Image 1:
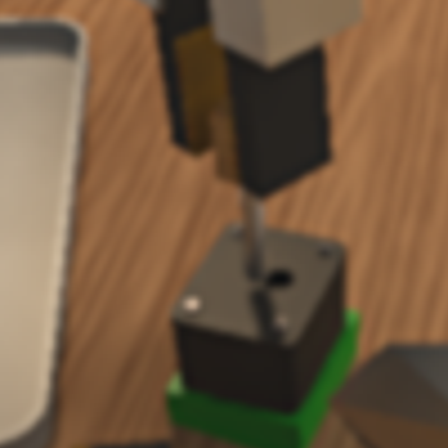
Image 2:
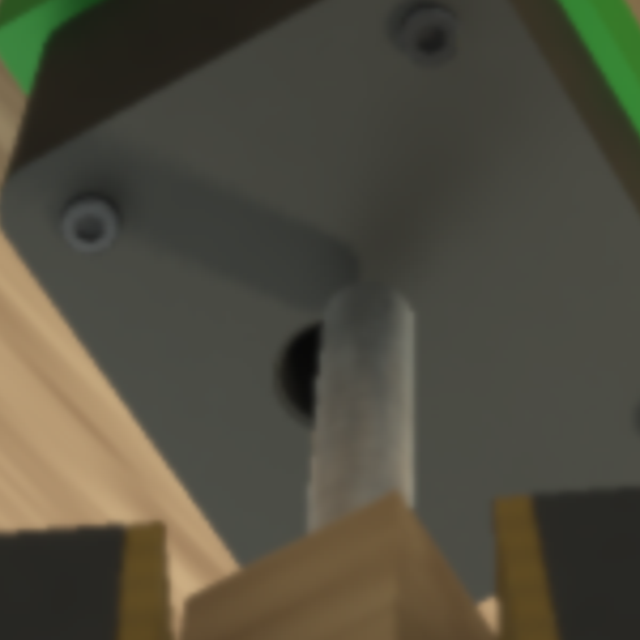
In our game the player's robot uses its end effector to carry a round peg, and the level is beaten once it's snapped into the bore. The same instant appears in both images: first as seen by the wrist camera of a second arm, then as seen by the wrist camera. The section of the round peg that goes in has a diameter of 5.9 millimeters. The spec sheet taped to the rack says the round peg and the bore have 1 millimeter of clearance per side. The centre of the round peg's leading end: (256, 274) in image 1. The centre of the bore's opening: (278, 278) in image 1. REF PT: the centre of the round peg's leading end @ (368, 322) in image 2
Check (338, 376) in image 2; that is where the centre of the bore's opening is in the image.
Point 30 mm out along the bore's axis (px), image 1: (272, 191)
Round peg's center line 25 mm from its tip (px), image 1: (251, 202)
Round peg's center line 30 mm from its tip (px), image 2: (356, 576)
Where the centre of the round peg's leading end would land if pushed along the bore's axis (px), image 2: (367, 295)
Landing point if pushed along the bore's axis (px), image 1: (256, 284)
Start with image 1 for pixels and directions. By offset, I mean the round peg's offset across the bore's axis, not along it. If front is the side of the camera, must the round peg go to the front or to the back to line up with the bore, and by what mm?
To the back, 1.8 mm.
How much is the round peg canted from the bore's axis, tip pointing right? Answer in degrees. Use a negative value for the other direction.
-1.2
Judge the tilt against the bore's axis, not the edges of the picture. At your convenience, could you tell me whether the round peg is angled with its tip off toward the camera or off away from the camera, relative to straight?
Away
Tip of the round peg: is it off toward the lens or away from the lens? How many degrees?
Away from the lens, 1.7°
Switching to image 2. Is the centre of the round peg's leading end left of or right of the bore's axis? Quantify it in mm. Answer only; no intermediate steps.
Right, 2.1 mm
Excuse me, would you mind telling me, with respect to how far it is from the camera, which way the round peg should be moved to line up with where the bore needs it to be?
Farther from the camera
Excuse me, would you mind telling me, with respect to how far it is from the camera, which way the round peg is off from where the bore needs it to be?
Too near the camera
